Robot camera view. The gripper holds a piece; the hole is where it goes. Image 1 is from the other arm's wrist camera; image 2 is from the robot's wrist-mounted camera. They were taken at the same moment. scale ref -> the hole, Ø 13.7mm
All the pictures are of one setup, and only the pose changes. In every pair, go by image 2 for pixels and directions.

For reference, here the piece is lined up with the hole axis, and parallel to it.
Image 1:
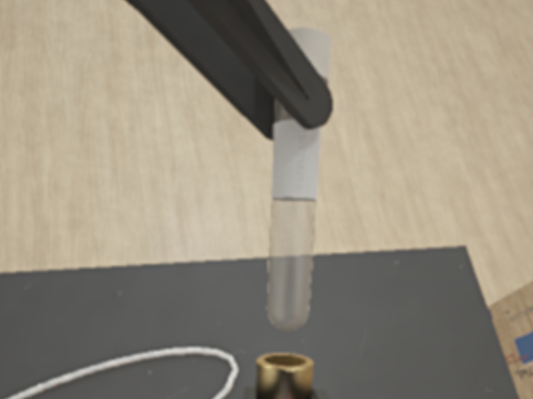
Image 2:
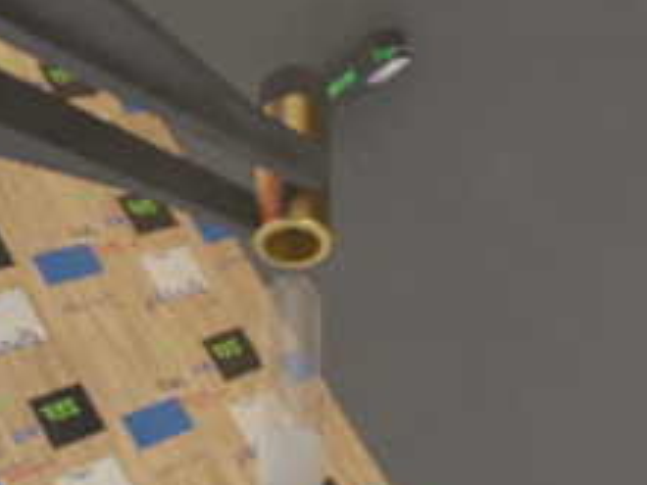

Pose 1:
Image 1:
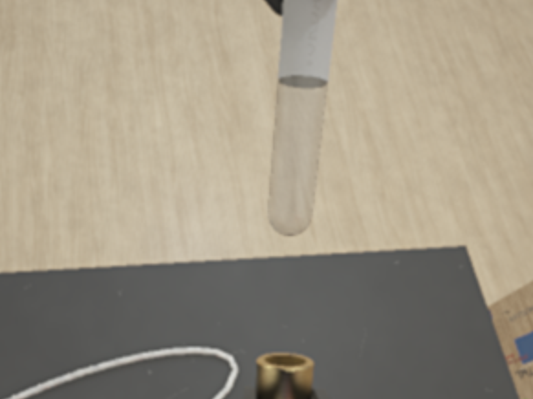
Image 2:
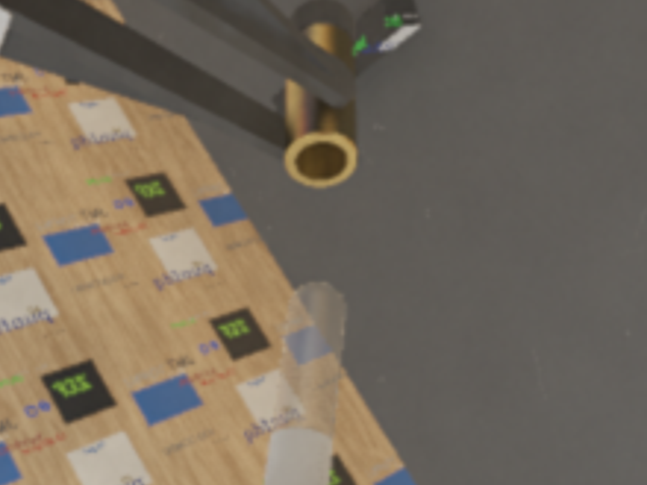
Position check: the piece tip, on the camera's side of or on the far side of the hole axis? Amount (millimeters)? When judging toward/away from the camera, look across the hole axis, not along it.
camera's side, 2.3 mm
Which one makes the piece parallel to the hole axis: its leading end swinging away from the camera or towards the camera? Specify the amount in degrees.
towards, 2 degrees
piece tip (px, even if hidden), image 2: (319, 287)
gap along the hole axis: 38.7 mm

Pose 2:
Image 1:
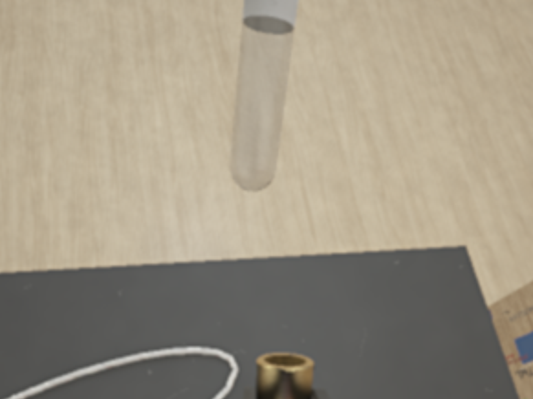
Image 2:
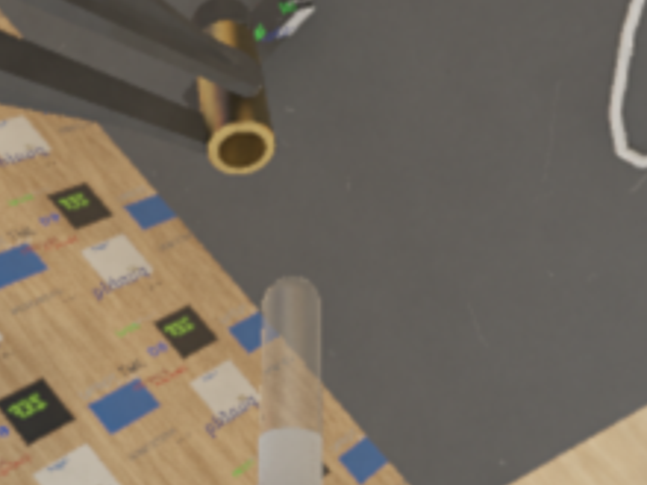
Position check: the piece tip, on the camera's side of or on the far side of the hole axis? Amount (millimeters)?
camera's side, 11.2 mm
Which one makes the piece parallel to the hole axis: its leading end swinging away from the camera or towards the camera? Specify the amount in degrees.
towards, 2 degrees
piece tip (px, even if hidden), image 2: (292, 282)
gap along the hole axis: 50.6 mm

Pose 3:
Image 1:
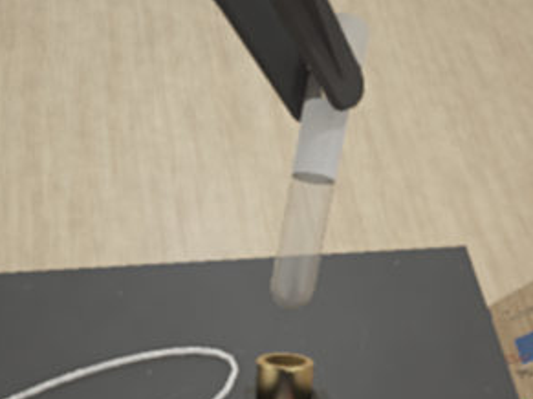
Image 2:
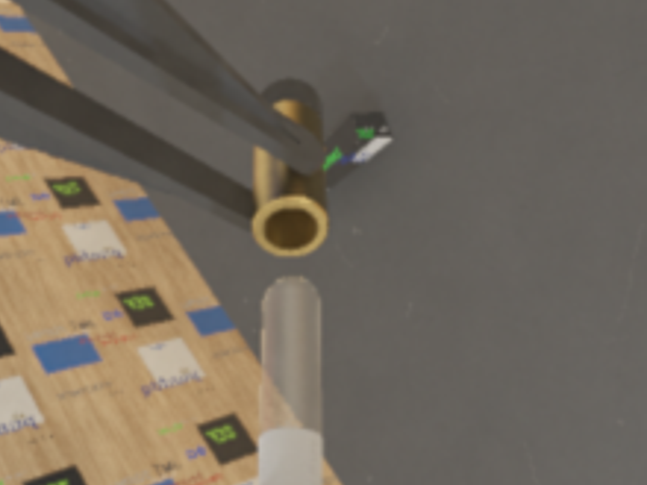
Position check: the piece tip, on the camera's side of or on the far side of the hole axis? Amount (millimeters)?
far side, 0.2 mm
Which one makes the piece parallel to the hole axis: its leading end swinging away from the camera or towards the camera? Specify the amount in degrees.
away, 9 degrees
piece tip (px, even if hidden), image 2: (292, 282)
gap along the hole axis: 16.8 mm
